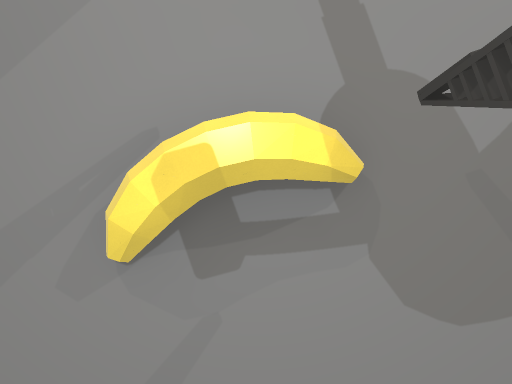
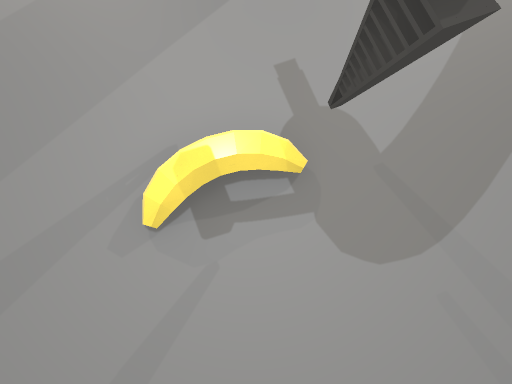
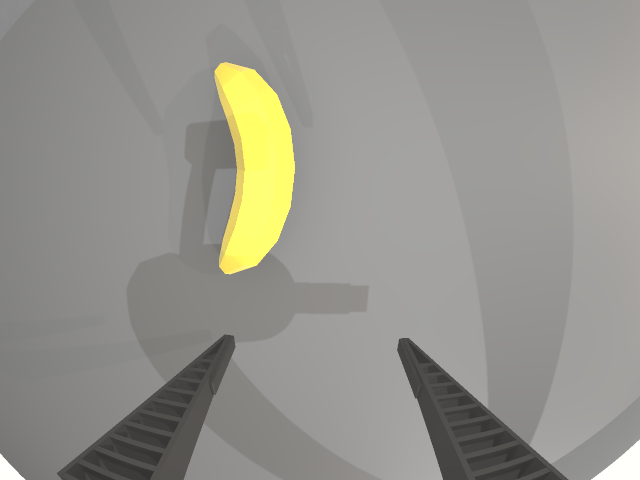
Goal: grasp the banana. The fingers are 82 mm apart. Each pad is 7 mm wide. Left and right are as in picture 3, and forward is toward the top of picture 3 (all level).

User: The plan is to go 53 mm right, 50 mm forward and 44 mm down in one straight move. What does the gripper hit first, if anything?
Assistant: Nothing
